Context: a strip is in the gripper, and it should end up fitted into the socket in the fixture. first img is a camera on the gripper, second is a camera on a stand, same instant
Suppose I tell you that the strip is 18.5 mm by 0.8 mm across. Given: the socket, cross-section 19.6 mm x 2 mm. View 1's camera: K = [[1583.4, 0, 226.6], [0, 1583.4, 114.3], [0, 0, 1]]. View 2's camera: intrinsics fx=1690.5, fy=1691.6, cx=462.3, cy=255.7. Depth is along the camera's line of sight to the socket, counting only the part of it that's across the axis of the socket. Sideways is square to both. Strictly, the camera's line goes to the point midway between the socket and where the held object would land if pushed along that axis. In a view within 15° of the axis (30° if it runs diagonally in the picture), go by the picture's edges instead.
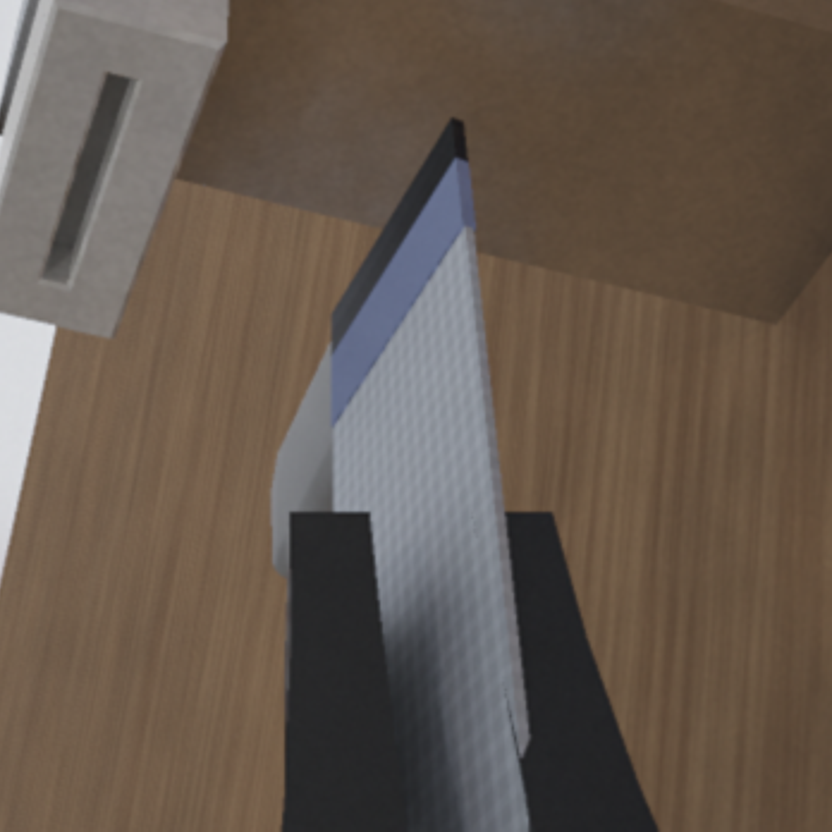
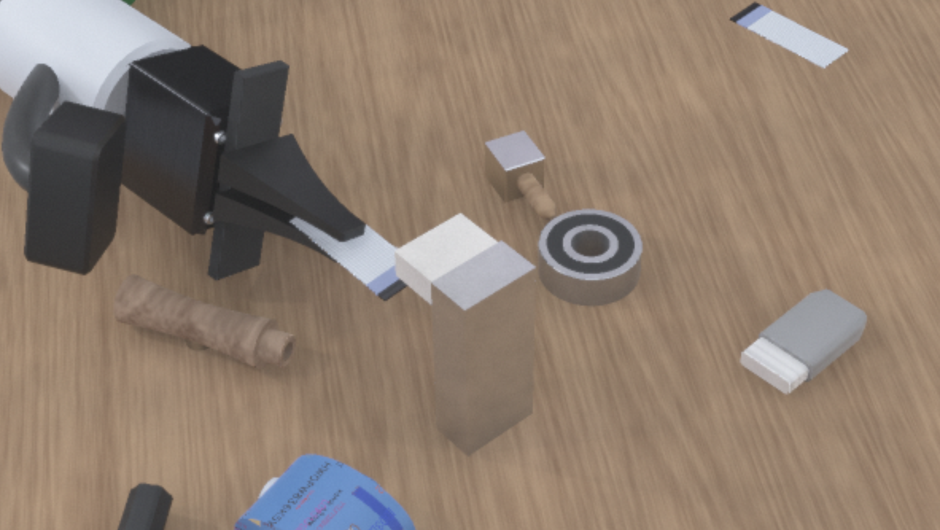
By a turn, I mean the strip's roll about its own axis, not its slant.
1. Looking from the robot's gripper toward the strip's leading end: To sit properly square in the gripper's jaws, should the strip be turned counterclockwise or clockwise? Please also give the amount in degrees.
21 degrees counterclockwise

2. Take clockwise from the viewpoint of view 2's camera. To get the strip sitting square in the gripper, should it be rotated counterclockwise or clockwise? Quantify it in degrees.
21 degrees clockwise

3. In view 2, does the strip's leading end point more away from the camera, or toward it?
Toward

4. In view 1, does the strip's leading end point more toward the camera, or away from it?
Away
